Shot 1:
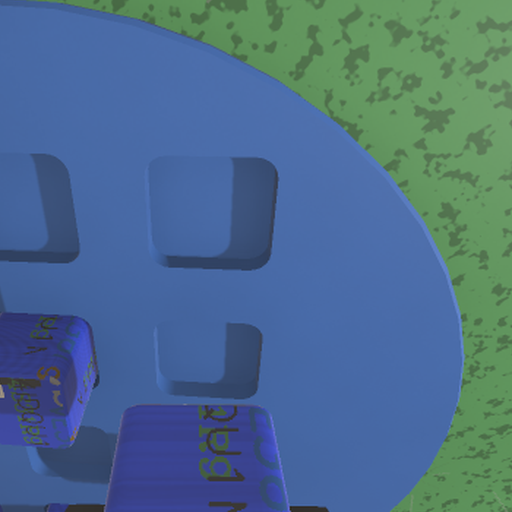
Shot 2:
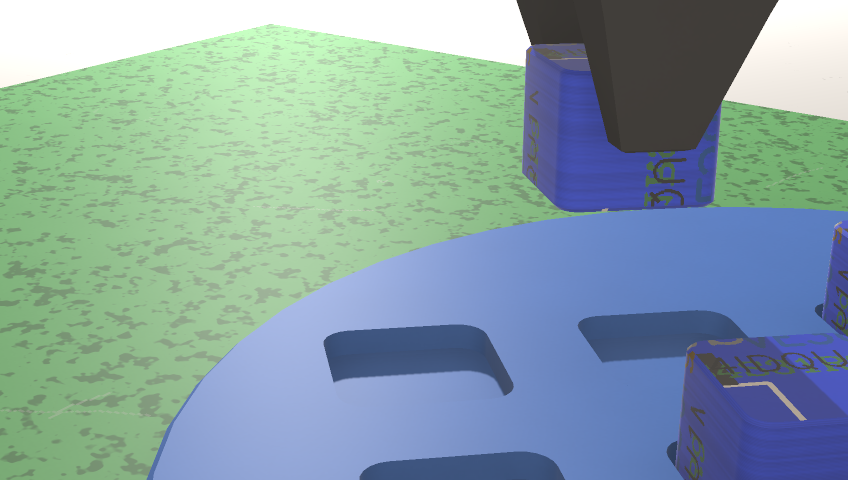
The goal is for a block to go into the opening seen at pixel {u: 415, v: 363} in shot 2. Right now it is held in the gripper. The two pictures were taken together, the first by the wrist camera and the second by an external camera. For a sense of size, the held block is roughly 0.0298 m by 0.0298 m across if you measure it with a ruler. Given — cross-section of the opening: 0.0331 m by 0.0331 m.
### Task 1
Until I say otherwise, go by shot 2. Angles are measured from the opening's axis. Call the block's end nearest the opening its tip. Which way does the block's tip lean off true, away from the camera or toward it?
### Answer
Toward

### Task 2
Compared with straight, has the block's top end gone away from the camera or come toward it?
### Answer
Away

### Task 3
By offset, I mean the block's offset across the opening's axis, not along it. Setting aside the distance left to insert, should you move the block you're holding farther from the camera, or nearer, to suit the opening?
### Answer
Nearer

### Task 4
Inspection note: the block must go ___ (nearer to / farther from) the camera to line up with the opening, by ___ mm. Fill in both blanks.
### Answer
Nearer to, 7.9 mm

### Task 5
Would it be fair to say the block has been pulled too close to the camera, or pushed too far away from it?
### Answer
pushed

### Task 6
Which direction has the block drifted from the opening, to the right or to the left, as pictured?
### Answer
It has drifted to the right.

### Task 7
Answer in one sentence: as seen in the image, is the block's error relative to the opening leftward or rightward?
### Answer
Its error is rightward.

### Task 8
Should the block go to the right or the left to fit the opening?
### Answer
It should go to the left.
